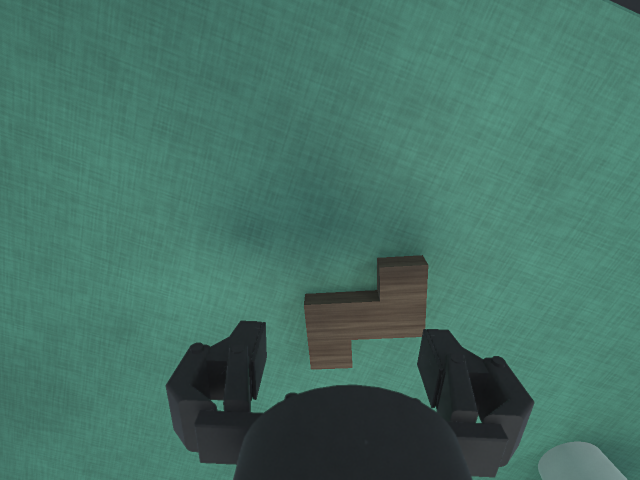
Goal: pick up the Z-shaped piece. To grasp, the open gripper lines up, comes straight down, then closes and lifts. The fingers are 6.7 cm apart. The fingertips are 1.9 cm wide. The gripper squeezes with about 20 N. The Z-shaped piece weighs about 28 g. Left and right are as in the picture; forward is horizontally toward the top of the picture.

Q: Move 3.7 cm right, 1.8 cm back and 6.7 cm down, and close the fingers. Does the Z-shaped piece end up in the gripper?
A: No.
